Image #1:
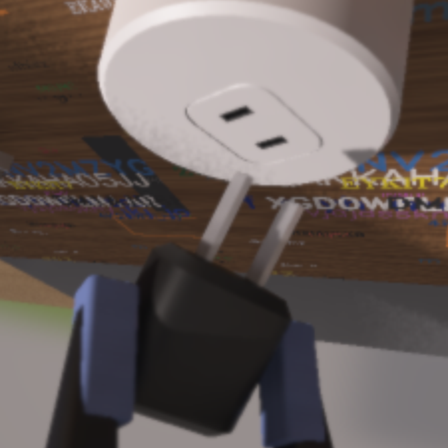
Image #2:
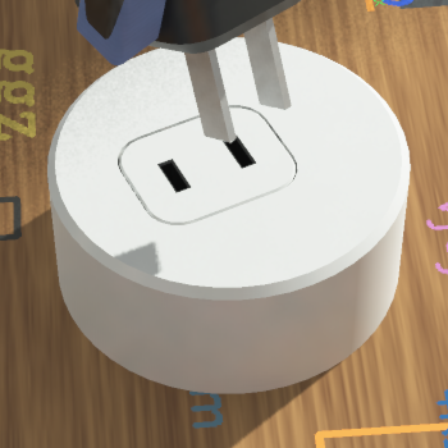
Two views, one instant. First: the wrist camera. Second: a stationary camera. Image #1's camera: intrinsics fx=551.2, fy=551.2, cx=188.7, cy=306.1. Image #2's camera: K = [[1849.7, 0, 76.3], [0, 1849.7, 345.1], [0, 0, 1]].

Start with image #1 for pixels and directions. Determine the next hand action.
Swing the held plug's back end 17° right and 19° closer to the camera, pivoting on its tip. Twist it 18° clockwise, as seen from its back end. Shift the held plug 5.5 mm left and 8.9 mm farther from the camera. Then push it straight in.
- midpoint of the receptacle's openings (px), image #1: (254, 129)
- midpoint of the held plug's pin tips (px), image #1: (270, 188)
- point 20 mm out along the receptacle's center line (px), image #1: (238, 212)
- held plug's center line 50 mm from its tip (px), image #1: (159, 406)
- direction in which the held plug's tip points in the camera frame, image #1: [0.45, -0.88, -0.13]
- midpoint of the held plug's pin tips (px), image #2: (248, 122)
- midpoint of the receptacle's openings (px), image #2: (206, 163)
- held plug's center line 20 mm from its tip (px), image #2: (222, 10)
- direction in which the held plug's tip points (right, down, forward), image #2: [0.25, 0.85, 0.47]
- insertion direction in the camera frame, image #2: [0.06, 0.62, 0.78]
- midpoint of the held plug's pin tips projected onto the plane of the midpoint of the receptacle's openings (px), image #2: (247, 195)
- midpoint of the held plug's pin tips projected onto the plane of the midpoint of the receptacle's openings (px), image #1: (284, 109)
